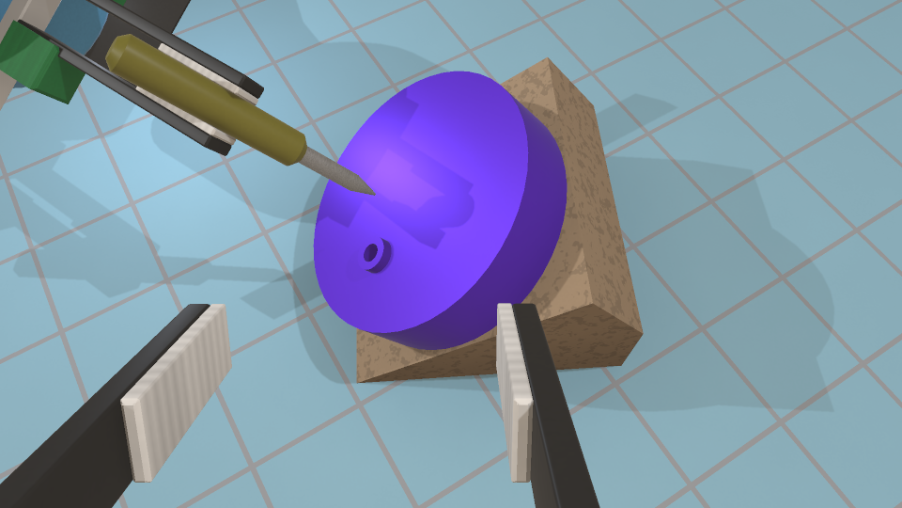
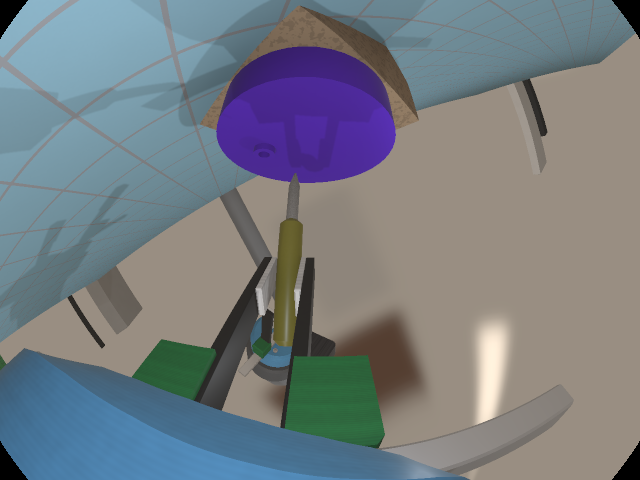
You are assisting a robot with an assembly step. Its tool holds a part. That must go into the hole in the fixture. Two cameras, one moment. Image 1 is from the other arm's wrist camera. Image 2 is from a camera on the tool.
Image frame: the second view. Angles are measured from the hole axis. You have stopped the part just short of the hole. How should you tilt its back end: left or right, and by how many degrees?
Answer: Right, 2.6°
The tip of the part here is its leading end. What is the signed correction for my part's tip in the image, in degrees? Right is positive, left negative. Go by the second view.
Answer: -2.6°
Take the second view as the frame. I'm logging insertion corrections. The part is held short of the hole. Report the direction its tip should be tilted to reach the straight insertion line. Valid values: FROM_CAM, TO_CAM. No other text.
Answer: TO_CAM
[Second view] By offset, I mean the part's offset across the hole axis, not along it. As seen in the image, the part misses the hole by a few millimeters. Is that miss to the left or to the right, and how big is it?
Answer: To the right, 15.9 mm
